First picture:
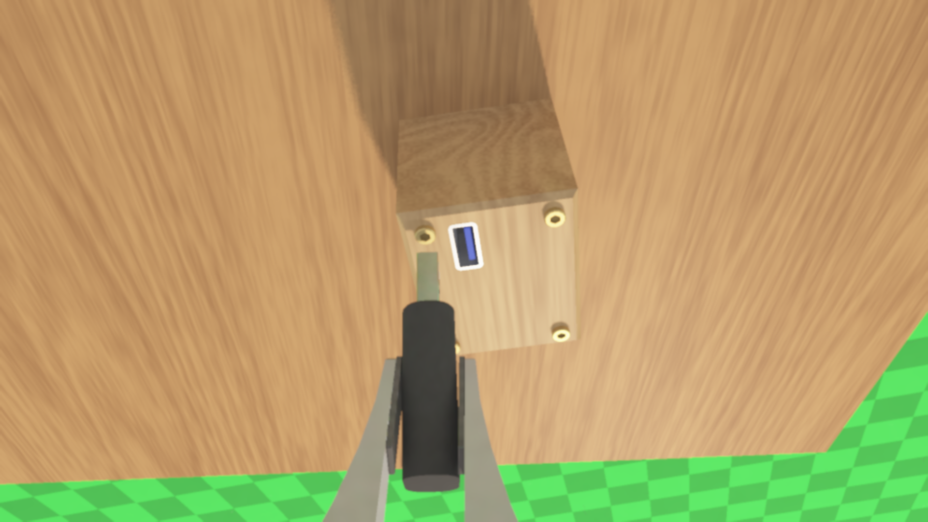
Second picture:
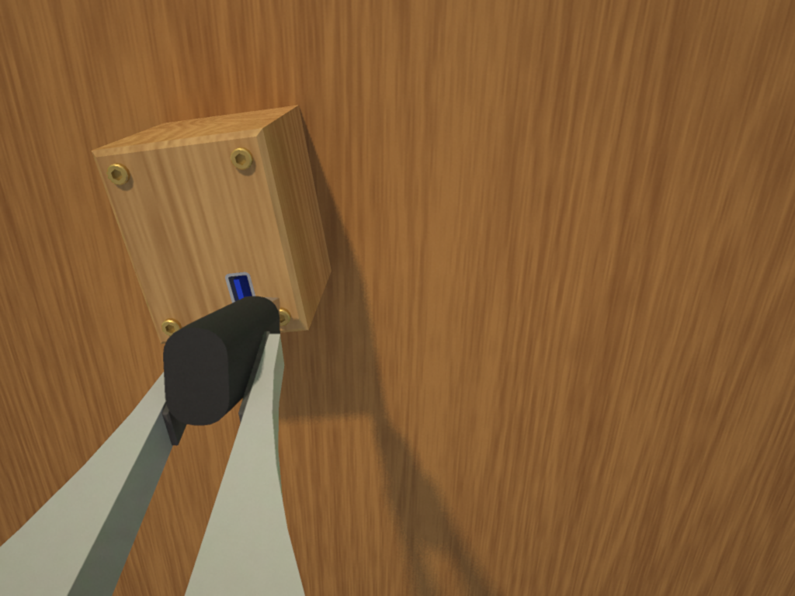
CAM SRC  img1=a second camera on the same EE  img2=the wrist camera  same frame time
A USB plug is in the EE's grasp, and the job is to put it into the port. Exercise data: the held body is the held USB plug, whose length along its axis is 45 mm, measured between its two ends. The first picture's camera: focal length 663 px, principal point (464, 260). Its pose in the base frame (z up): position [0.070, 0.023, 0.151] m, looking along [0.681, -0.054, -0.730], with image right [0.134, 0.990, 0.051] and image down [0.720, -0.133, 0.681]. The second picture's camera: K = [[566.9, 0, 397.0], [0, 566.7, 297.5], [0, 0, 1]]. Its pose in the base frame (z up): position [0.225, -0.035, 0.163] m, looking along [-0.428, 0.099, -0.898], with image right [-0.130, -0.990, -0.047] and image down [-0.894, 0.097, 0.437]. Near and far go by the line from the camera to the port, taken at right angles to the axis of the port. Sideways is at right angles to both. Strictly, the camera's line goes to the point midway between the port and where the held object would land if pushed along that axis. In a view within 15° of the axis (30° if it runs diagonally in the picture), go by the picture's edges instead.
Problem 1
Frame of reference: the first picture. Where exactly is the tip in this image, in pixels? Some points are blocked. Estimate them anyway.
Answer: (428, 265)
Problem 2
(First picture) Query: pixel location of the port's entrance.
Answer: (466, 247)
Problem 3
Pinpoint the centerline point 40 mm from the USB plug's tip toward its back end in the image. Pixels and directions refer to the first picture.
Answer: (431, 454)
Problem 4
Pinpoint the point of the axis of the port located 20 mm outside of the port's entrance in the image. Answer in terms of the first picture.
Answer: (471, 312)
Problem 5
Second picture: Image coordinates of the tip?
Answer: (270, 322)
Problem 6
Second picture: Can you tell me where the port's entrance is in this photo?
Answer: (243, 298)
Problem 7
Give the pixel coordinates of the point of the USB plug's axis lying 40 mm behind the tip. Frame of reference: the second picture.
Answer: (208, 368)
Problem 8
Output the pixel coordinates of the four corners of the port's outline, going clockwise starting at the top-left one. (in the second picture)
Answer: (227, 276), (246, 274), (258, 319), (240, 321)
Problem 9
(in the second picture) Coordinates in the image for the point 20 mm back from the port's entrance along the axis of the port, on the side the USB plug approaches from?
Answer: (216, 339)
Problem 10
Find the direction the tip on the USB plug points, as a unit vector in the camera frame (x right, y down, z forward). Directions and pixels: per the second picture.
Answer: [0.04, -0.15, 0.99]
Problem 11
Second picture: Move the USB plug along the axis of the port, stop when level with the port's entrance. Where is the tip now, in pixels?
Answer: (278, 307)
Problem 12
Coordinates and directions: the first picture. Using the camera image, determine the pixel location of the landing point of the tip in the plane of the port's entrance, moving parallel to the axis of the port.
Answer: (427, 240)
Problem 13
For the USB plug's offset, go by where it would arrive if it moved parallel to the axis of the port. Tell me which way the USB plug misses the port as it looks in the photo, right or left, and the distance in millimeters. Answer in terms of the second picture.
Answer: Right, 8.4 millimeters
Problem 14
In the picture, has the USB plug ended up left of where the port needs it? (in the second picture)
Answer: No
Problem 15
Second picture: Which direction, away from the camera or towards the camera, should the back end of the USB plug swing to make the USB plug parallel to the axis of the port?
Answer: Away
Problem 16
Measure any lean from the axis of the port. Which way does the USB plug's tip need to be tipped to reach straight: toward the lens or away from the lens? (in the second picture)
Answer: Toward the lens, by 15.2°.
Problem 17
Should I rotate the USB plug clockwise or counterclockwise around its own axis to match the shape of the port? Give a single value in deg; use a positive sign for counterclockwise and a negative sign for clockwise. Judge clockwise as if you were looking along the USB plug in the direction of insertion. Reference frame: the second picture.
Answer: 7.5
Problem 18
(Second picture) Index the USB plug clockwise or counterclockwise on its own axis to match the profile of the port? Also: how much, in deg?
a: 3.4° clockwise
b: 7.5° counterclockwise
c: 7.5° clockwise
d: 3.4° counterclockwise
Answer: b
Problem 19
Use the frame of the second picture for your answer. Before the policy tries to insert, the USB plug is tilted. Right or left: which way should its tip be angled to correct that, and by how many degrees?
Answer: Left, 8.8 degrees
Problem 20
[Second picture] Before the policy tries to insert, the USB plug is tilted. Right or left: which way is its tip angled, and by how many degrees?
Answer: Right, 8.8 degrees
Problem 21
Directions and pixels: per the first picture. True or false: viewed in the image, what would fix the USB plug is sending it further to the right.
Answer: True
